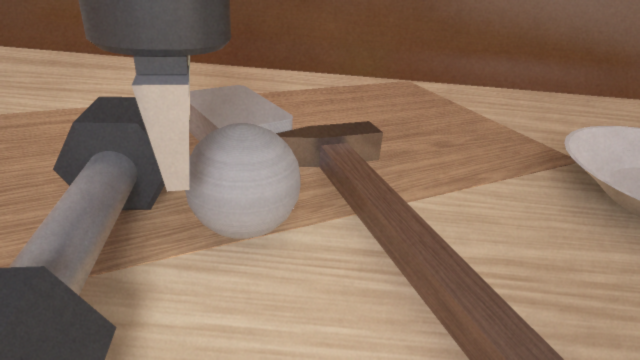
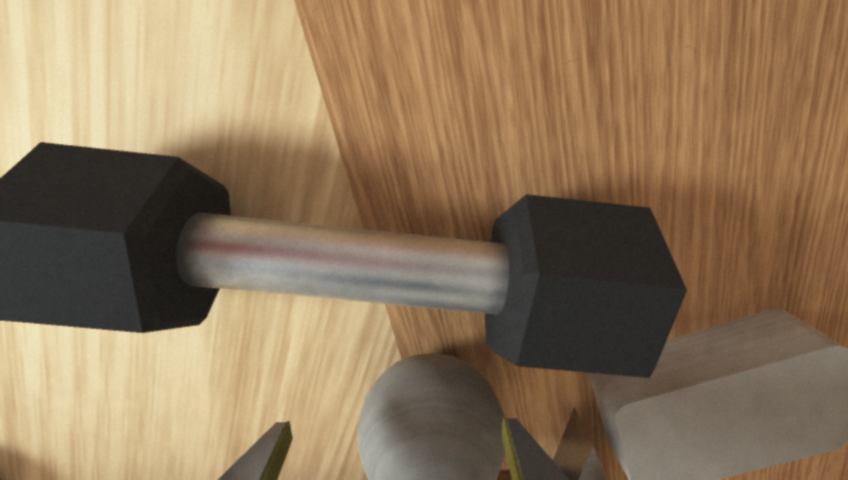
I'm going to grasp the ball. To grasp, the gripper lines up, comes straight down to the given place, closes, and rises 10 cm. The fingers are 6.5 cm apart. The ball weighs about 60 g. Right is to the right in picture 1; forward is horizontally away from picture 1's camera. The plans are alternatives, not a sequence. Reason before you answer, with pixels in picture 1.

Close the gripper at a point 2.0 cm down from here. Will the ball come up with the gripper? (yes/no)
Open fingertips: (185, 157) and (183, 230)
Their height above the table: 3.3 cm
Way in: clear.
The fingers overlap it by 1.1 cm from their tips.
They only catch its edge, so the first finger pushes it aside.
Answer: no

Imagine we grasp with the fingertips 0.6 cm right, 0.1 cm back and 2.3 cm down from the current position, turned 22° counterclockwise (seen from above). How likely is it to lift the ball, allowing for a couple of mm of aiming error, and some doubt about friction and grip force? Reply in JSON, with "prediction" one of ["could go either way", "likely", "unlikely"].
Open fingertips: (172, 166) and (229, 230)
Their height above the table: 3.1 cm
Way in: clear.
The fingers overlap it by 1.6 cm from their tips.
They meet a corner or a slope.
That's too steep for friction to hold.
Answer: {"prediction": "unlikely"}
